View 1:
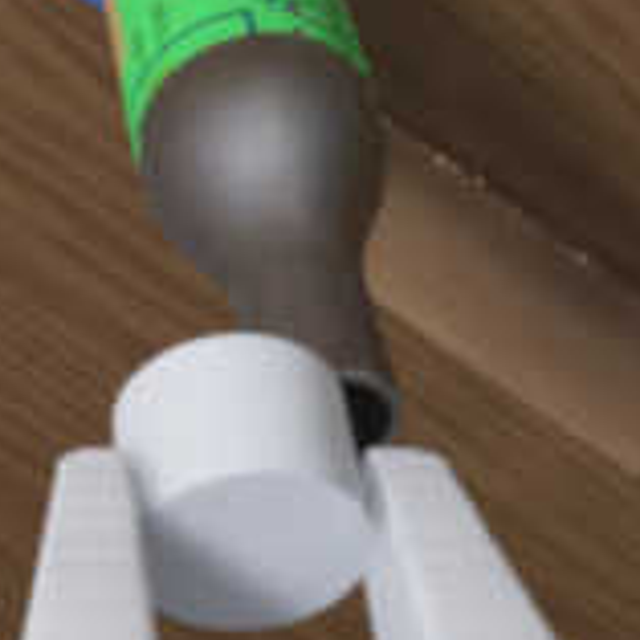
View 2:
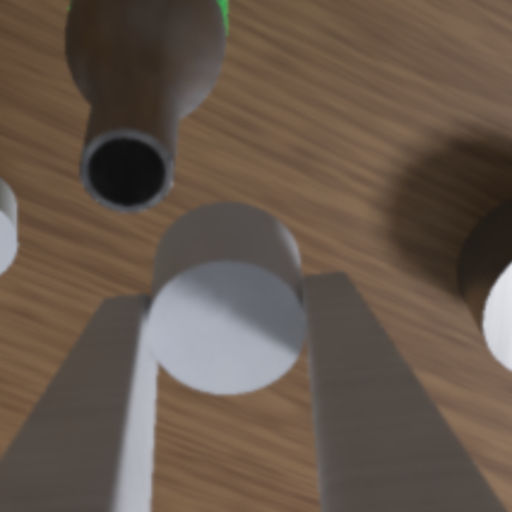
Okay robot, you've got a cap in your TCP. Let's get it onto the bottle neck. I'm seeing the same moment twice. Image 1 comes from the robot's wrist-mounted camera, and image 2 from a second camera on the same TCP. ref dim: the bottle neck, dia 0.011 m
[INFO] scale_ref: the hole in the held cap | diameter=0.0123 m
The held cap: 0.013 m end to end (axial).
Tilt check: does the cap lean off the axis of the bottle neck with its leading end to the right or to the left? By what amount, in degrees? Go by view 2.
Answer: 0°

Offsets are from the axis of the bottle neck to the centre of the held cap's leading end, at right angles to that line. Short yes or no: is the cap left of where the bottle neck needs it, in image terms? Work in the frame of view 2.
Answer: No

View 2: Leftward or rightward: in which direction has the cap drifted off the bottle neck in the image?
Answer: Rightward

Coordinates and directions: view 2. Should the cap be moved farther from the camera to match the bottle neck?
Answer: No
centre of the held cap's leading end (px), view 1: [227, 413]
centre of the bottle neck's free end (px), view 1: [334, 424]
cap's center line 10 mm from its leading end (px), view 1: [244, 516]
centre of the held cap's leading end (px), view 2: [227, 266]
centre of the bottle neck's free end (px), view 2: [126, 172]
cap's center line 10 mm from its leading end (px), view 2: [227, 312]
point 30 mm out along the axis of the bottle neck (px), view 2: [104, 325]
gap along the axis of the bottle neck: 8.2 mm
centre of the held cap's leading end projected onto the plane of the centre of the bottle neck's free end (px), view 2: [227, 227]
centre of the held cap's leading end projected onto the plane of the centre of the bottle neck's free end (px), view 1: [211, 340]

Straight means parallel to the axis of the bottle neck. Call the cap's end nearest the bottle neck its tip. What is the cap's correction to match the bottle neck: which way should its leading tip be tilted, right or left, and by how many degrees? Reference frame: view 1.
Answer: Left, 2 degrees

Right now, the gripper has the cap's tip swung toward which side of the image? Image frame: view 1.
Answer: Right
